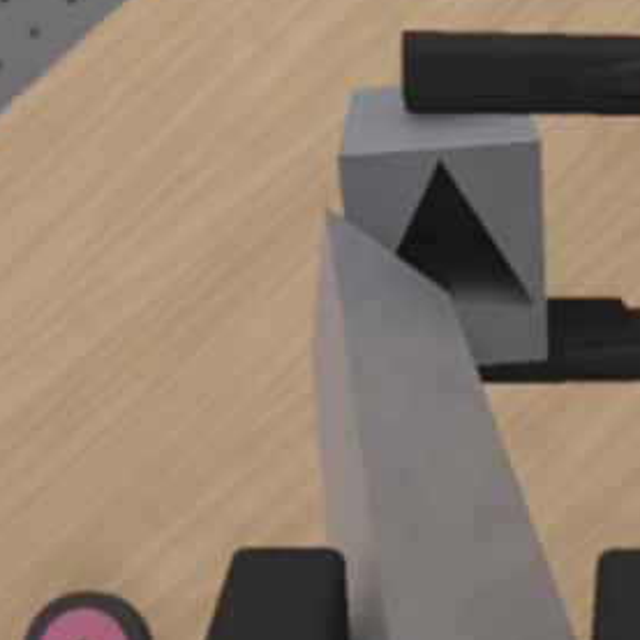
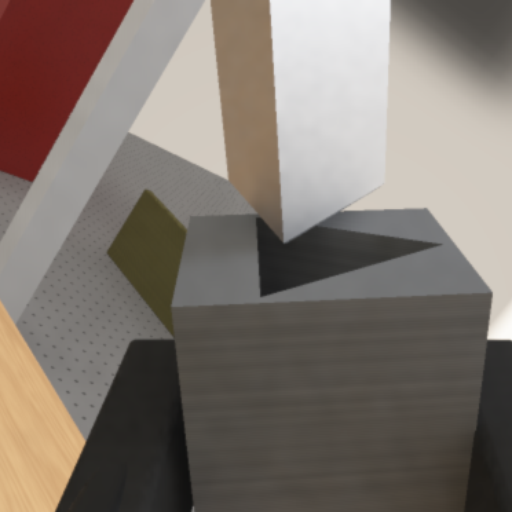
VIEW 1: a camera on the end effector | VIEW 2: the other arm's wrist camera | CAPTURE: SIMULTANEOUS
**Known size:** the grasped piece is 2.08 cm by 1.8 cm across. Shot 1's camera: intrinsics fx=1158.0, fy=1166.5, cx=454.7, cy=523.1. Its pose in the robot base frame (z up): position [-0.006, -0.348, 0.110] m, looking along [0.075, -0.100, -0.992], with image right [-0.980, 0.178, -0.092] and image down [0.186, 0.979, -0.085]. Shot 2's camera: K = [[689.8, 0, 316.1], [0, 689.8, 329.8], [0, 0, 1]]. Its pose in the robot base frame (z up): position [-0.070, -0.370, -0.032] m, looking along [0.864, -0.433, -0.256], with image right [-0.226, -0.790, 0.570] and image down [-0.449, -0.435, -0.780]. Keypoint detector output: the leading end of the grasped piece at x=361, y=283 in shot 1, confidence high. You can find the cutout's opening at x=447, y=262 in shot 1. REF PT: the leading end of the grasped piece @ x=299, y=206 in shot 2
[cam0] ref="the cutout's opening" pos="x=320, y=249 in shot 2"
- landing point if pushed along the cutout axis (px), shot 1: x=361, y=280
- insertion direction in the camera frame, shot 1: [-0.03, -0.51, 0.86]
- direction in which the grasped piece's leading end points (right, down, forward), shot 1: [-0.14, -0.52, 0.84]
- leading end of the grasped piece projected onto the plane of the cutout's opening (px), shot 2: x=299, y=216
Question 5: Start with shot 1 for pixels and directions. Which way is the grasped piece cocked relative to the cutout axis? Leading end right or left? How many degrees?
6 degrees left
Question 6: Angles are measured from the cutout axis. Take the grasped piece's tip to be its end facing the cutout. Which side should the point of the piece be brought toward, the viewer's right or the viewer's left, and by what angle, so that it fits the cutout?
The viewer's right, 6°
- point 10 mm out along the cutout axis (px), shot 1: x=449, y=287
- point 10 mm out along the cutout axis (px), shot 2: x=320, y=159
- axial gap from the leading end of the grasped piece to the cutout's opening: 0.1 cm
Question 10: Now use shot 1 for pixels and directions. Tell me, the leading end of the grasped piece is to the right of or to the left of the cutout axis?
left
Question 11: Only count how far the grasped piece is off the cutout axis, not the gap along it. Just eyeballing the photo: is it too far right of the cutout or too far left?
It's too far left.
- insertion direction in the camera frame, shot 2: [0.01, 0.89, 0.46]
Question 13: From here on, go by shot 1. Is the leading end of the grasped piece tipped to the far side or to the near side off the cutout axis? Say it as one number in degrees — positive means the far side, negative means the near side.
-1
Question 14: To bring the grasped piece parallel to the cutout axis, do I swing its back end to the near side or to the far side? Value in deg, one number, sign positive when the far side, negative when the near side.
-1
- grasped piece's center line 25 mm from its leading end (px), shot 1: x=376, y=357
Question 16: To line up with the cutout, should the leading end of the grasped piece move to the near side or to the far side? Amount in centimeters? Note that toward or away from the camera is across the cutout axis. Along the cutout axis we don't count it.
0.3 cm to the near side
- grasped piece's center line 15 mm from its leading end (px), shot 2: x=294, y=82
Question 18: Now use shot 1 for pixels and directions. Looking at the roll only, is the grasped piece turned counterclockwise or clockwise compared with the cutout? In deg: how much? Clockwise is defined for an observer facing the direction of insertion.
18 degrees counterclockwise
